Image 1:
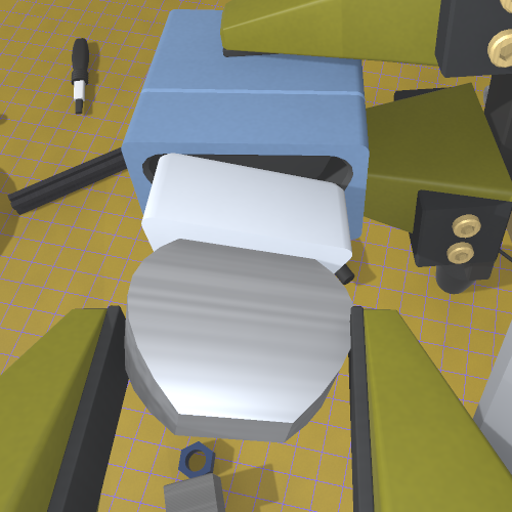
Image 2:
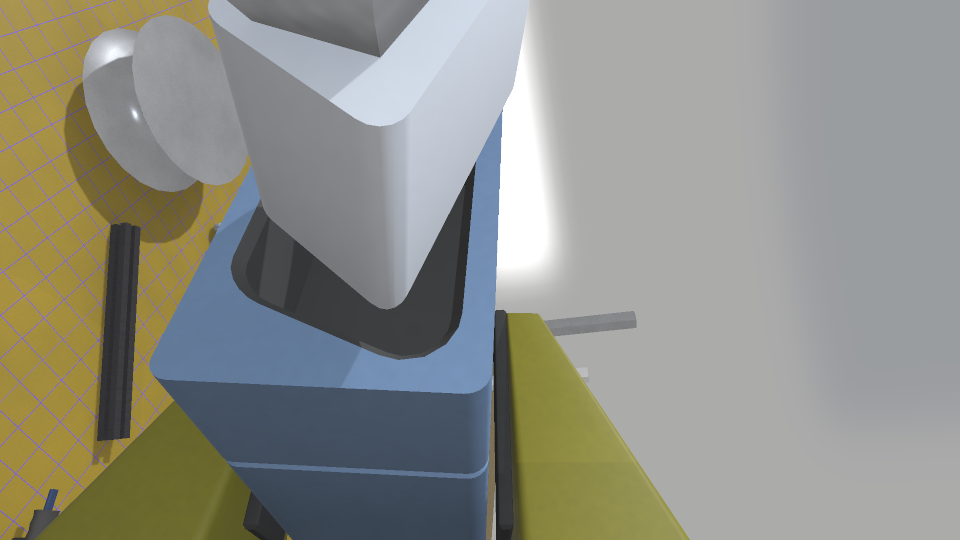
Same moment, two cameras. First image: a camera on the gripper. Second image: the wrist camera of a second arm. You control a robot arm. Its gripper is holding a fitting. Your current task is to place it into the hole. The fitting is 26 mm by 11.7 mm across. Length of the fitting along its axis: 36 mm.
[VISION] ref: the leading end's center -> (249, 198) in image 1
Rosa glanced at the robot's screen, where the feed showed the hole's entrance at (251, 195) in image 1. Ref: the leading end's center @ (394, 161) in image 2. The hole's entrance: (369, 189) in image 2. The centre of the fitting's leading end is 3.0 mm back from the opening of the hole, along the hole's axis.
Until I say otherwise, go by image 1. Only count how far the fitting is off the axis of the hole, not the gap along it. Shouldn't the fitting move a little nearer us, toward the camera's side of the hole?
No
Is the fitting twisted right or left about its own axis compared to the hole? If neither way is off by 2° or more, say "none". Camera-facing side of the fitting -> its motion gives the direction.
Right
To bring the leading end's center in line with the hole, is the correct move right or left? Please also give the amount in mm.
Right, 0.2 mm
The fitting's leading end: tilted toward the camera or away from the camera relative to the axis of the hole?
Away
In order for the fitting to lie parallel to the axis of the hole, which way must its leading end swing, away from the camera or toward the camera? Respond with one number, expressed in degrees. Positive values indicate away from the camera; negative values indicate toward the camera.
-7
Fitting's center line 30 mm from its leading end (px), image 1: (237, 375)
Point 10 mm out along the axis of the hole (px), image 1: (245, 245)
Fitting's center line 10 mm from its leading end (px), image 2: (392, 32)
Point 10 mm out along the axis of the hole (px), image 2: (346, 70)
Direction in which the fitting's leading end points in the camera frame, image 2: [-0.11, 0.62, 0.78]
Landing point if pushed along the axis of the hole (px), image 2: (398, 191)
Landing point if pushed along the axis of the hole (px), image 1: (251, 184)
